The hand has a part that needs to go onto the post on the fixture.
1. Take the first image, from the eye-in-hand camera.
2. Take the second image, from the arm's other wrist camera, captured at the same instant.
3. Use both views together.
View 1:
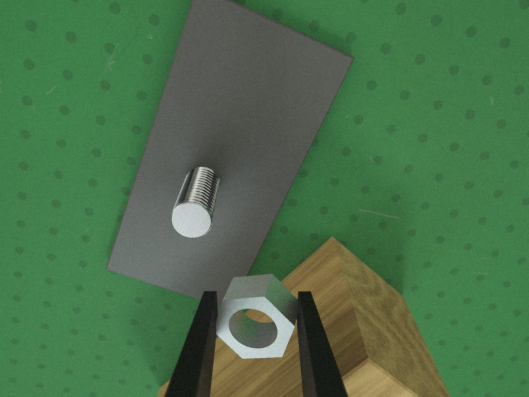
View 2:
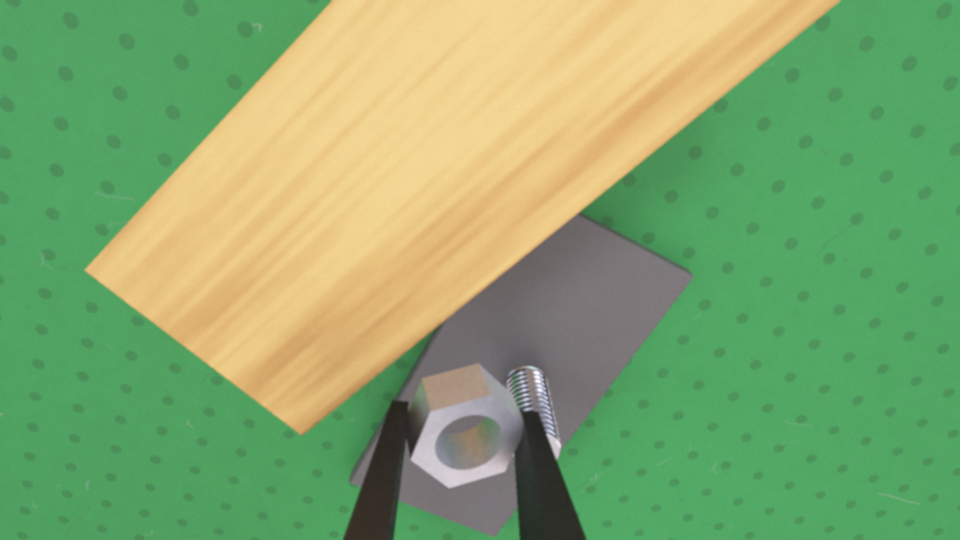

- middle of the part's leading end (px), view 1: [261, 304]
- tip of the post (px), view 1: [191, 220]
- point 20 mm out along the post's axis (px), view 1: [179, 260]
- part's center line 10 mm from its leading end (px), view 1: [253, 328]
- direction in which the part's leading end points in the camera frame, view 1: [0.20, -0.41, 0.89]
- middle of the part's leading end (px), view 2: [458, 408]
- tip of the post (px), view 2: [536, 452]
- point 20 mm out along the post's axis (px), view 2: [546, 521]
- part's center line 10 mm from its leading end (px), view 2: [469, 442]
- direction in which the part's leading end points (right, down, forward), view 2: [-0.23, -0.44, 0.87]
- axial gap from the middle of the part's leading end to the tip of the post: 12 mm
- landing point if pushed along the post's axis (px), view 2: [458, 374]
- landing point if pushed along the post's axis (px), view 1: [261, 279]
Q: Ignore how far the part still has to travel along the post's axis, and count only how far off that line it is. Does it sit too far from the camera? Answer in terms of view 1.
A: Yes.
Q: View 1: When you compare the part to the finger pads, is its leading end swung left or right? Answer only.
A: right
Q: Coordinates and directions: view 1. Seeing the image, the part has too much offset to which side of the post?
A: The right
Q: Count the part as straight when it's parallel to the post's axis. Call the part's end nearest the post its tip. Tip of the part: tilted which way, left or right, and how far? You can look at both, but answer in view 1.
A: 12° to the right
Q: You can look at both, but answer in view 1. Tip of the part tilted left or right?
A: Right
